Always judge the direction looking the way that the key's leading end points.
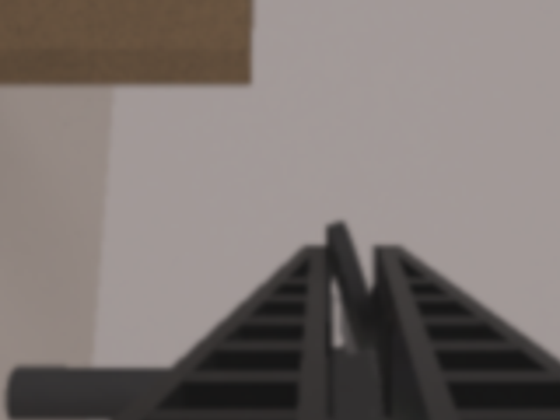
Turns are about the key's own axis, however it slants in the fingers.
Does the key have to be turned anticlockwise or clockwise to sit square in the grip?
Clockwise
